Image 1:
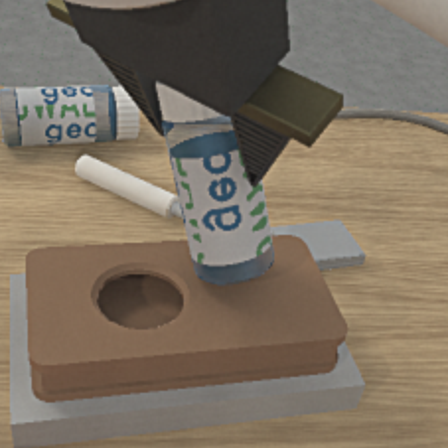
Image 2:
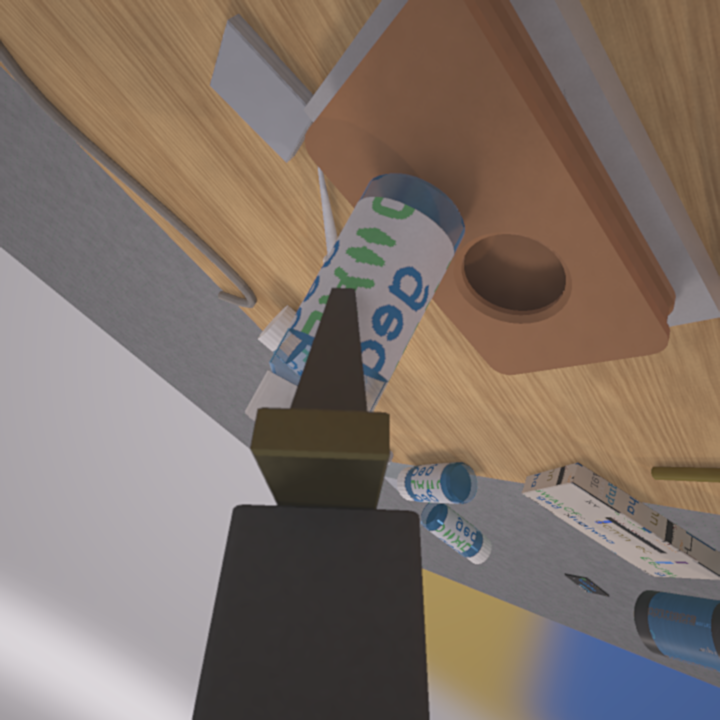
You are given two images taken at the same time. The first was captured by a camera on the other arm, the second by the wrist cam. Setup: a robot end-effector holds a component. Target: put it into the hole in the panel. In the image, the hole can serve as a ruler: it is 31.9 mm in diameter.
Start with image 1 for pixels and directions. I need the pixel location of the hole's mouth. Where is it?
[141, 294]
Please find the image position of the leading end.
[235, 268]
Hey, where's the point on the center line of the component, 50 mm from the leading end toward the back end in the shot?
[210, 139]
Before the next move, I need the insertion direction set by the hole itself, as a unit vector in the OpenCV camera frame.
[-0.11, 0.74, 0.66]
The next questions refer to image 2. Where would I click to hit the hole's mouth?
[508, 282]
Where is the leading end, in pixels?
[418, 206]
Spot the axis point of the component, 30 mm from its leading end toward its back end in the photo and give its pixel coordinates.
[369, 298]
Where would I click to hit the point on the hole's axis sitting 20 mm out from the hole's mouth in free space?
[487, 327]
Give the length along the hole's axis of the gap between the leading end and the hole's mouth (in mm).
5.2 mm
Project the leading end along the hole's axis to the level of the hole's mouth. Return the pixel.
[425, 196]
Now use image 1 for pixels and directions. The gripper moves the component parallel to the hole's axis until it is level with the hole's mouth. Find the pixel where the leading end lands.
[233, 278]
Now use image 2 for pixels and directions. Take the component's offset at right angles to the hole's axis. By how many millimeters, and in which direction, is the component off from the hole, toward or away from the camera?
12.9 mm toward the camera
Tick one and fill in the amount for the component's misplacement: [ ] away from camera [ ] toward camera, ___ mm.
Toward camera, 12.9 mm
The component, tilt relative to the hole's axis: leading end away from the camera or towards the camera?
Towards
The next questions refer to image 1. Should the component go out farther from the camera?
No
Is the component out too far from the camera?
Yes
